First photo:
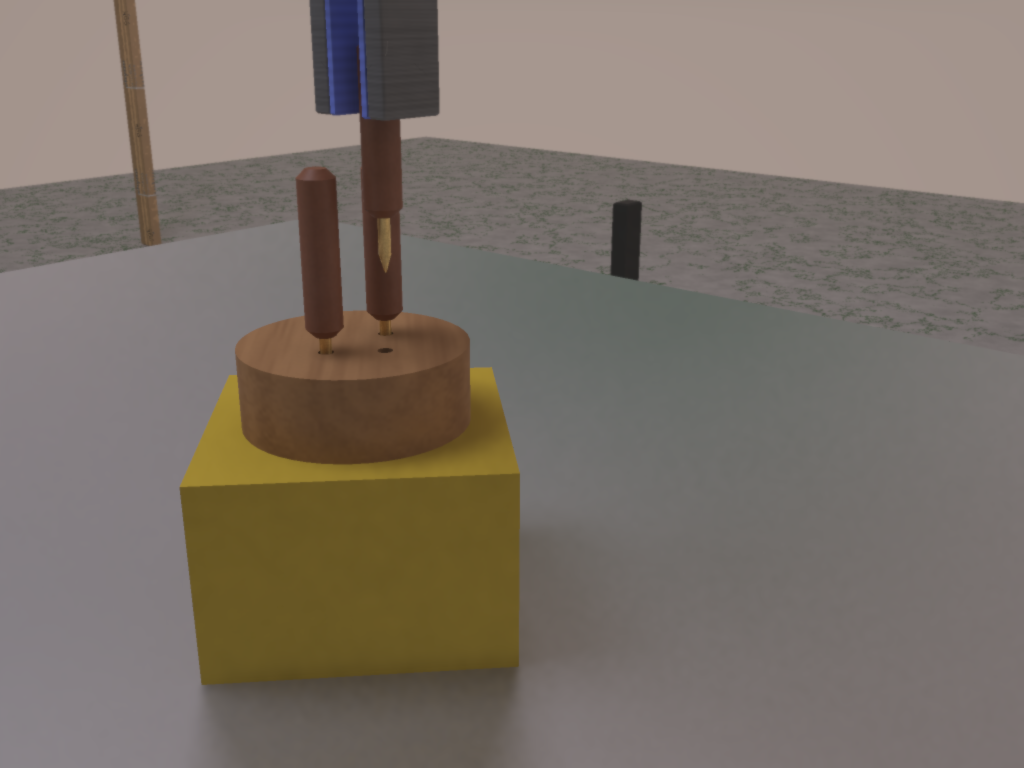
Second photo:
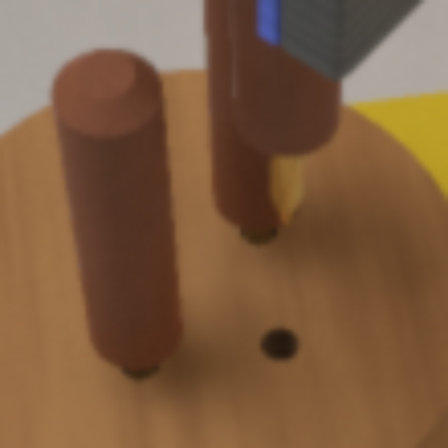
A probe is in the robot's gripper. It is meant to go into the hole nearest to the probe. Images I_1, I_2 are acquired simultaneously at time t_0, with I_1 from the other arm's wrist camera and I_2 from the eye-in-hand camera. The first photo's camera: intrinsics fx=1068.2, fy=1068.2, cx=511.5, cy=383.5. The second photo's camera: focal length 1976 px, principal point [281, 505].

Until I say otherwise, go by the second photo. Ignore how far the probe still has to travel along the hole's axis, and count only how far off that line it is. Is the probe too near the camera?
No

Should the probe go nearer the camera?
Yes
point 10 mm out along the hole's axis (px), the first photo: [383, 308]
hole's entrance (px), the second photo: [280, 344]
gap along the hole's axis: 17.9 mm
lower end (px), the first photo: [385, 272]
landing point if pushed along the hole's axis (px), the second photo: [286, 333]
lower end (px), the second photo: [286, 222]
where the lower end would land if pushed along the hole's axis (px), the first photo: [388, 348]
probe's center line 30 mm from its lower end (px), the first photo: [380, 135]
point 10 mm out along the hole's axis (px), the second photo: [280, 285]
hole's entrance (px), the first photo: [385, 350]
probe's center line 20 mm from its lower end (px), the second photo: [287, 70]
